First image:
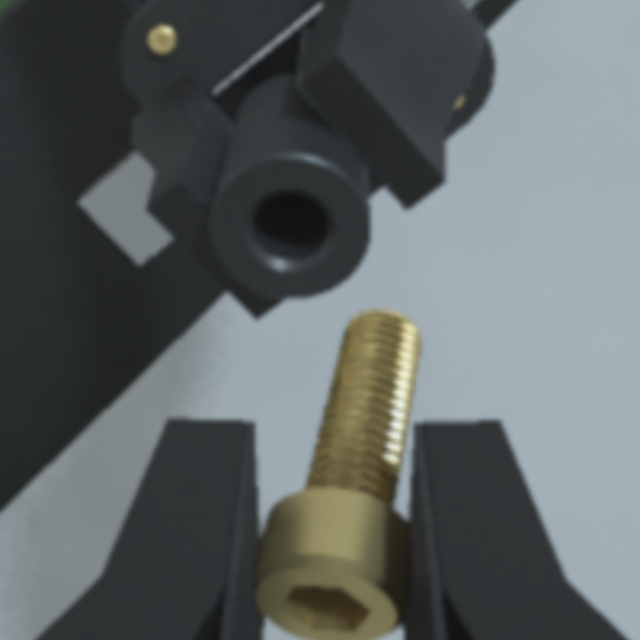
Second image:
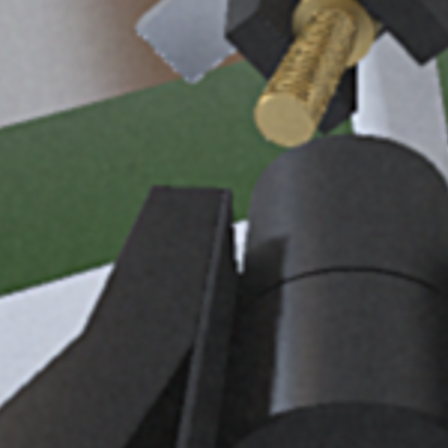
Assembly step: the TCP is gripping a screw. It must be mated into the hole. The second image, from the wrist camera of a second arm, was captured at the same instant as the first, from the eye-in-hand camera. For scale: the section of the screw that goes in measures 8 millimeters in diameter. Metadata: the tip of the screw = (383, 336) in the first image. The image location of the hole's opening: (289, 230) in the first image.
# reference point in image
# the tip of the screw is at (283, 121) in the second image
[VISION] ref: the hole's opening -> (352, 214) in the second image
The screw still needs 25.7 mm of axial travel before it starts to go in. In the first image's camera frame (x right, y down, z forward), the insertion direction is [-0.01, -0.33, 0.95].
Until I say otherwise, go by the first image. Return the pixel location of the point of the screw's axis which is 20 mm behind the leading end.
(351, 488)
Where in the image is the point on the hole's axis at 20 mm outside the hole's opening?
(281, 315)
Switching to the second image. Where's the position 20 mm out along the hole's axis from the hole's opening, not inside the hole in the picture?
(352, 106)
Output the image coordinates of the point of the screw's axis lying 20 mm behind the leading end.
(323, 47)
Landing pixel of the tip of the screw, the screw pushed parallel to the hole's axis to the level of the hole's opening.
(268, 258)
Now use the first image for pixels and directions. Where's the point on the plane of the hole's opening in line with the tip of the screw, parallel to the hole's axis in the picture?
(374, 223)
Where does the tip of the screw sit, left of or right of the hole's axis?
Right
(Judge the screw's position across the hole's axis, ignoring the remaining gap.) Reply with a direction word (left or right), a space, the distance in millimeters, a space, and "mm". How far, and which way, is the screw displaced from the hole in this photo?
right 10.3 mm
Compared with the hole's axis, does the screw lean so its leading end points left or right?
Right
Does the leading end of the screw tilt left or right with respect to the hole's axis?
Right
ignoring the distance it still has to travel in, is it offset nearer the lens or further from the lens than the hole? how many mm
nearer the lens, 1.1 mm
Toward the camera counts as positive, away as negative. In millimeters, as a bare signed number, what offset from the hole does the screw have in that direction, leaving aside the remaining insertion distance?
1.1
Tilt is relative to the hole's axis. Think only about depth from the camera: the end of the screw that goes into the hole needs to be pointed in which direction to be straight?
Away from the camera
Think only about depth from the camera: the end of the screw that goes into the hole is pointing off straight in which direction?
Toward the camera
